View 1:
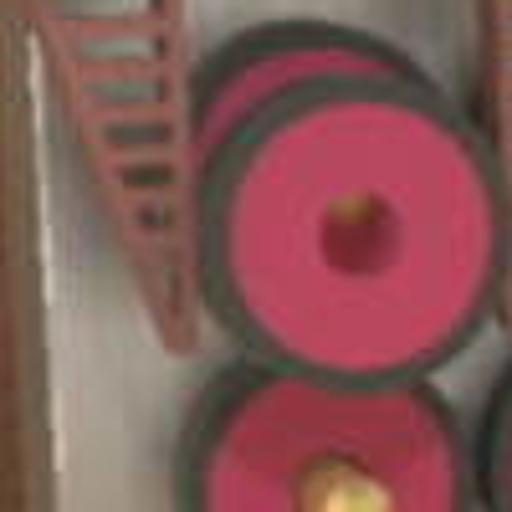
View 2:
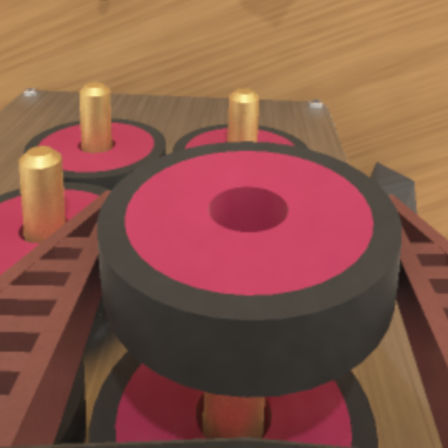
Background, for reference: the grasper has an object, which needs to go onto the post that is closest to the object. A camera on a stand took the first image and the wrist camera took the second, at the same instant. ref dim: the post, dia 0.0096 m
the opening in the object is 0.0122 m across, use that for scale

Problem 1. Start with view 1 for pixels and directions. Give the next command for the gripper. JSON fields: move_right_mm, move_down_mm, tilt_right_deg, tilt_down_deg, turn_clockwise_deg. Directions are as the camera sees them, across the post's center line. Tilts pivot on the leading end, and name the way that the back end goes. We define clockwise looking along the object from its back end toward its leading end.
{"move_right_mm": 1.2, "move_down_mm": -5.5, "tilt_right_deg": -2, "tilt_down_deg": 2, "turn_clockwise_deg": 0}
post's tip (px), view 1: (346, 190)
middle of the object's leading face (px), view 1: (339, 229)
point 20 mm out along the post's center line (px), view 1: (377, 205)
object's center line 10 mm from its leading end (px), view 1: (357, 235)
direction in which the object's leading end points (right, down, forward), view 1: [-0.29, -0.15, 0.95]
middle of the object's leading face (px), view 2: (247, 274)
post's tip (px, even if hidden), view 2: (238, 304)
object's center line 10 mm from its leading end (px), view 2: (248, 220)
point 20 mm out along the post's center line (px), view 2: (243, 184)
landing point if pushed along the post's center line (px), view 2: (247, 280)
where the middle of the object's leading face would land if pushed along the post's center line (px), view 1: (338, 228)
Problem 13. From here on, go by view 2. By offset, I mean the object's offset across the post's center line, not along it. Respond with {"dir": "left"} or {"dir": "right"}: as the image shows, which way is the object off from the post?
{"dir": "right"}
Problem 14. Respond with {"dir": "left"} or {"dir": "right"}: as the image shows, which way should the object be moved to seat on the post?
{"dir": "left"}
